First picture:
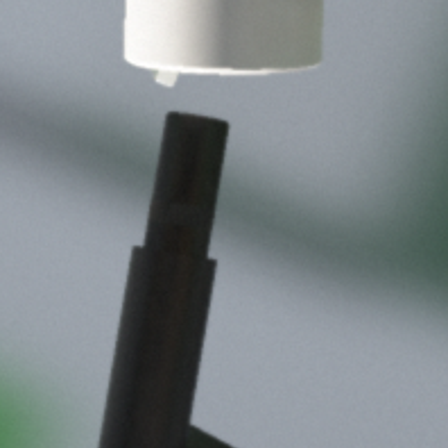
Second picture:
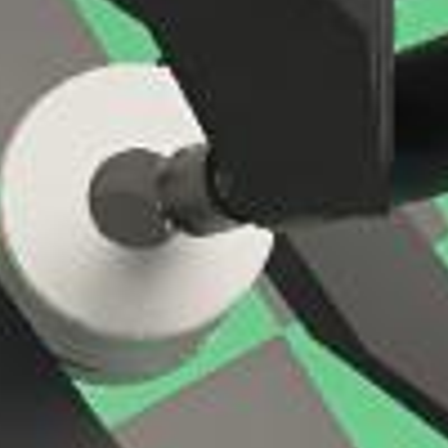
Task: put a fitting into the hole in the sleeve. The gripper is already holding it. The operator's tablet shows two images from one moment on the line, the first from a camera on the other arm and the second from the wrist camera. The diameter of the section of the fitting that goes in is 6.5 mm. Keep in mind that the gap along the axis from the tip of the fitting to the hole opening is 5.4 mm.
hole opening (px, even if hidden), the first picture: (223, 61)
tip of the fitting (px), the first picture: (198, 117)
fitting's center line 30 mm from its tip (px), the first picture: (148, 412)
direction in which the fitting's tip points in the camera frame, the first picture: [0.16, -0.96, 0.24]
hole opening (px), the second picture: (138, 198)
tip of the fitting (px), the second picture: (198, 191)
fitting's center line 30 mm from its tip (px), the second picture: (394, 131)
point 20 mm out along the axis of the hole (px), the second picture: (168, 125)
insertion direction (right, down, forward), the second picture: [-0.25, 0.24, 0.94]
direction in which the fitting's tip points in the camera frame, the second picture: [-0.50, 0.13, 0.86]
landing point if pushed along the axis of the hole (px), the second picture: (189, 208)
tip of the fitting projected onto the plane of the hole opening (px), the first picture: (199, 64)
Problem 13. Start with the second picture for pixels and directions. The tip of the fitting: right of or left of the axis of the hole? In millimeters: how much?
right, 3.7 mm
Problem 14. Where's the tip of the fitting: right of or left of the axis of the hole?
right
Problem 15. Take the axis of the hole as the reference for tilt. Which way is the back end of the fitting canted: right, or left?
It's canted right.
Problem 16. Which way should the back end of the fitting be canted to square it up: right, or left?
It should be canted left.
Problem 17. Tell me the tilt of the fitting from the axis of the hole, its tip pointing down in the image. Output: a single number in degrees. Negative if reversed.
-5
